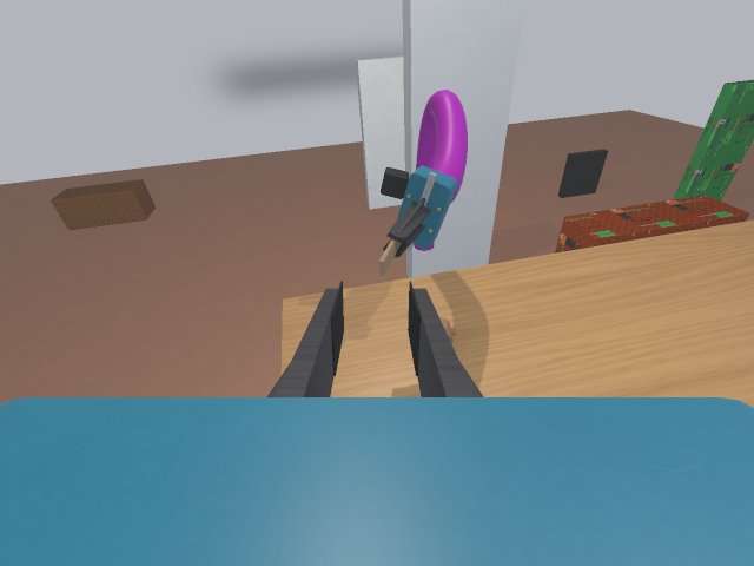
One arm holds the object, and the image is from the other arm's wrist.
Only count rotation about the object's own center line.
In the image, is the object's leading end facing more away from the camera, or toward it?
Toward
